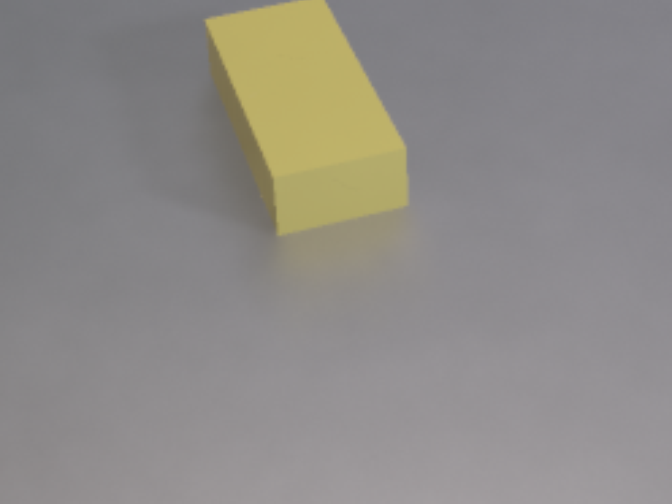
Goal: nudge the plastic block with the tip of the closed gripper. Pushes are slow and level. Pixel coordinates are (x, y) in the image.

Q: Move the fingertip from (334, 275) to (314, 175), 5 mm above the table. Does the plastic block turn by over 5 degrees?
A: No.
